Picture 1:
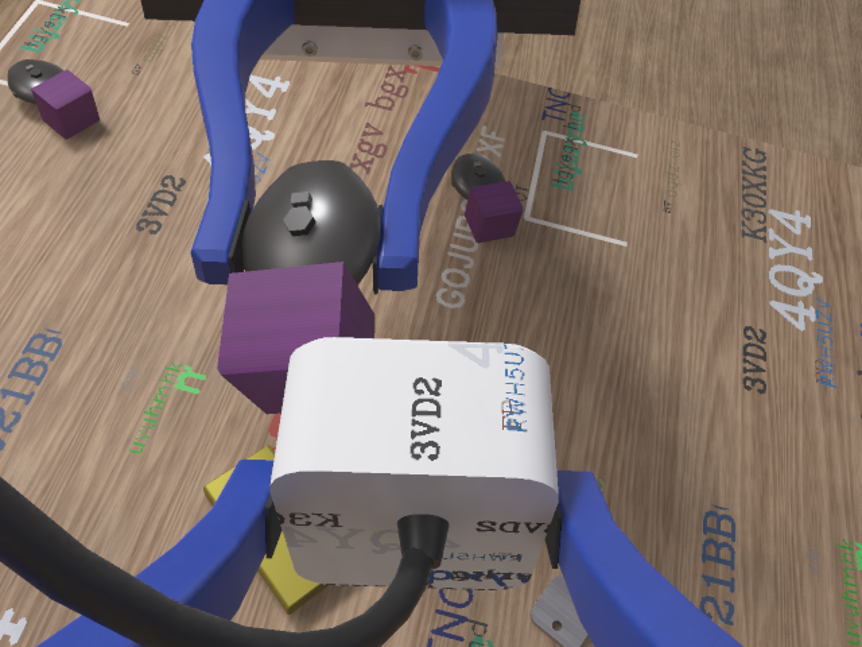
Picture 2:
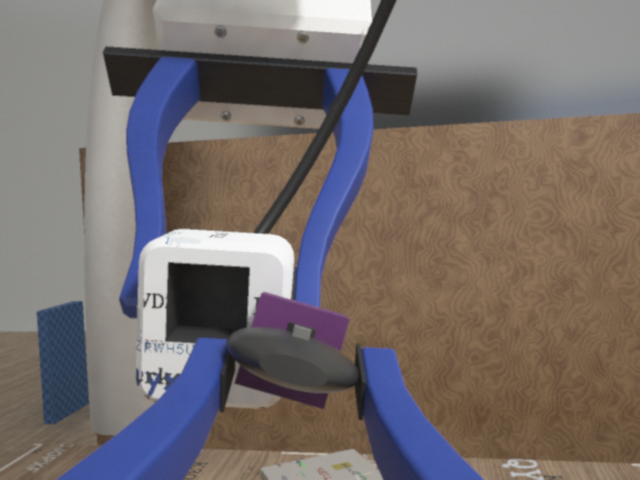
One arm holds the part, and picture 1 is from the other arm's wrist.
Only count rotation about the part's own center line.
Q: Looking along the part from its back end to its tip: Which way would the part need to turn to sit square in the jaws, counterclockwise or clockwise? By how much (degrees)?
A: Counterclockwise, 13°
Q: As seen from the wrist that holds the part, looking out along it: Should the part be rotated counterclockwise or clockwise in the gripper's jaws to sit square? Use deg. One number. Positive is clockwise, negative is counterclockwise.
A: -13
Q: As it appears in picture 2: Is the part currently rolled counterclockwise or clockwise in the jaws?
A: Clockwise
